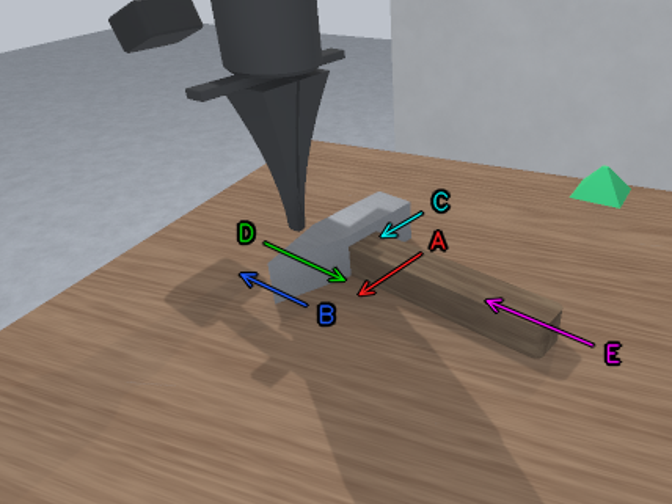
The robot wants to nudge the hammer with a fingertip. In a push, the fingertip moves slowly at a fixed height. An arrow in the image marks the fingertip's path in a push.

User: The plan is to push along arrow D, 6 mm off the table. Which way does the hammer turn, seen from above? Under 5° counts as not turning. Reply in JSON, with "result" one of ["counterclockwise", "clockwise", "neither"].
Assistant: {"result": "counterclockwise"}
